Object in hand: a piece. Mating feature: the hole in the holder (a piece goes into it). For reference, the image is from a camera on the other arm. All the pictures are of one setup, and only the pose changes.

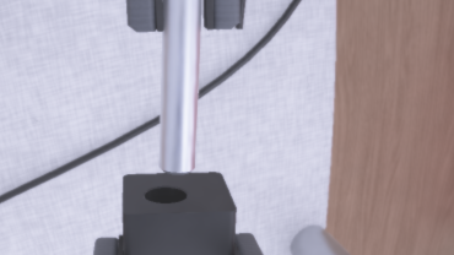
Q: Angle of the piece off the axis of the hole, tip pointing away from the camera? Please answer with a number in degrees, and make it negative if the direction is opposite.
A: -1
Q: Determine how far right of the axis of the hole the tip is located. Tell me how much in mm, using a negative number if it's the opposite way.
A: +3.2
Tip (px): [176, 170]
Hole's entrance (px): [165, 194]

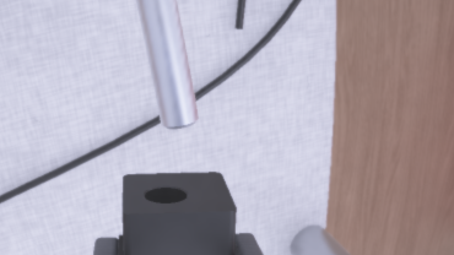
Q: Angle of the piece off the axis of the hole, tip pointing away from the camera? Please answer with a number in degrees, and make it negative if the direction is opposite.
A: -1
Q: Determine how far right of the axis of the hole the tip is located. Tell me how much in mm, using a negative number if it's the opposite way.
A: +4.2
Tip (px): [180, 124]
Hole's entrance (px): [165, 194]

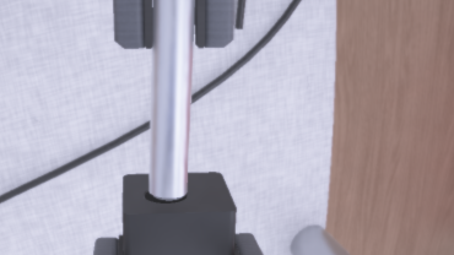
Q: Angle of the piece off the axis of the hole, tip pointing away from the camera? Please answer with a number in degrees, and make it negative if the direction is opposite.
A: 0
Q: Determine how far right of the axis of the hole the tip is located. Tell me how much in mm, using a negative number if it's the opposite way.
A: +0.6
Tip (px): [167, 194]
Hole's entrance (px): [165, 194]

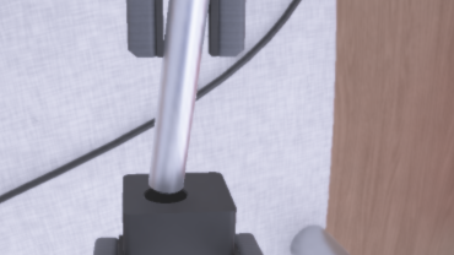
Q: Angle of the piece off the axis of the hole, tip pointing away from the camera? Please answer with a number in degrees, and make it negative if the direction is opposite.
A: +7
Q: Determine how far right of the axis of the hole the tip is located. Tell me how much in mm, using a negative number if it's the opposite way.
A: -0.1
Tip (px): [165, 187]
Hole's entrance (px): [165, 194]

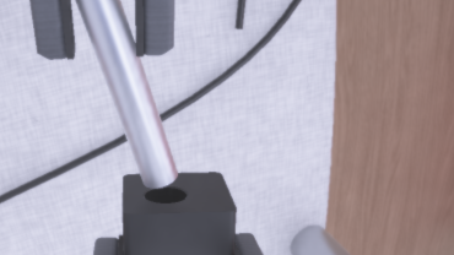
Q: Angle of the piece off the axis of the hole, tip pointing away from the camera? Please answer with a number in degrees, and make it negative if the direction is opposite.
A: +12
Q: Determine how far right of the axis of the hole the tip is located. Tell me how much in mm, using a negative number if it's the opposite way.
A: -1.2
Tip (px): [161, 180]
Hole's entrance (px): [165, 194]

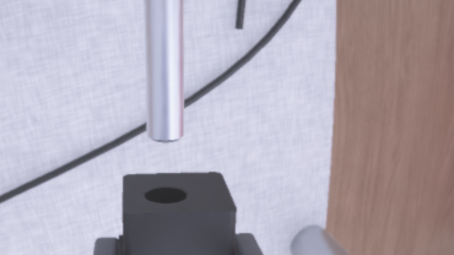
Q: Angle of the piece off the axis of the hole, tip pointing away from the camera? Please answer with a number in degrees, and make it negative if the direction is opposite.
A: 0
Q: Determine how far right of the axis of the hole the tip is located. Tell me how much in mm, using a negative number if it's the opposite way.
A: 0.0
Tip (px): [165, 138]
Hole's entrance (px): [165, 194]

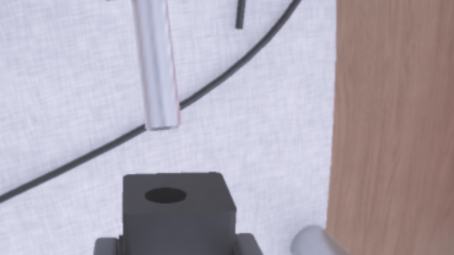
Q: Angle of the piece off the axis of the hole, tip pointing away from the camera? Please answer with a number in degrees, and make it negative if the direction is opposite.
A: -15
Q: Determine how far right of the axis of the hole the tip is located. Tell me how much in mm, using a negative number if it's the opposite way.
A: -0.4
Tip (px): [164, 129]
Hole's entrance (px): [165, 194]

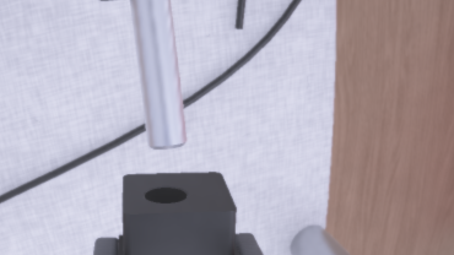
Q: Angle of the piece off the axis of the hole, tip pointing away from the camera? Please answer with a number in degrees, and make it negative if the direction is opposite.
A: -9
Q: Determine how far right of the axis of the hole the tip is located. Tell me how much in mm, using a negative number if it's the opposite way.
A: +0.7
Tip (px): [167, 146]
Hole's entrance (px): [165, 194]
